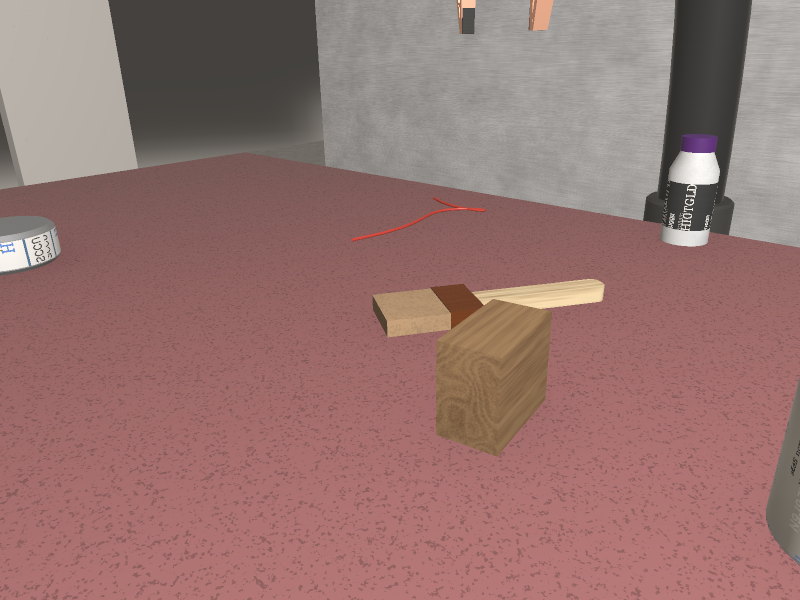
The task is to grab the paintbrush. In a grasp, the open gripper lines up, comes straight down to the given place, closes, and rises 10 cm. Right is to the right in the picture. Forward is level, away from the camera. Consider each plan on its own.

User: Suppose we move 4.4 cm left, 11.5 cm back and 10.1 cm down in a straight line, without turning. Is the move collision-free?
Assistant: Yes.

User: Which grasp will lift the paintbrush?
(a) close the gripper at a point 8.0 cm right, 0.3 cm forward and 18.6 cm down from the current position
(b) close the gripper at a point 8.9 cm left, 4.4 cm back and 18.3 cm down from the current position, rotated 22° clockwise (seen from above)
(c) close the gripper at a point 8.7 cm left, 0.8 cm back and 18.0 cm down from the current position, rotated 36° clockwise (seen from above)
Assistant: (a)

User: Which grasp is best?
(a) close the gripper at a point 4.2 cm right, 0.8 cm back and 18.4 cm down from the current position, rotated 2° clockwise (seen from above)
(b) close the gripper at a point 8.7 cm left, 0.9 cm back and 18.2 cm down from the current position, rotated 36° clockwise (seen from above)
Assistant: (a)

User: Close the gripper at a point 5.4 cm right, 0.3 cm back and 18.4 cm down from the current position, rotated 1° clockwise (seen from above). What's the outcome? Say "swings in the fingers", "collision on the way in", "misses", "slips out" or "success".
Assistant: success

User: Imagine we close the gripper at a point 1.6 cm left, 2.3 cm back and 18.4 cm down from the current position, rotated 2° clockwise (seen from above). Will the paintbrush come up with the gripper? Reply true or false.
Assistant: true

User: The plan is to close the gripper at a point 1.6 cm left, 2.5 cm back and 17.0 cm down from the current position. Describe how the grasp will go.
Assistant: The fingers miss it, and close on air.
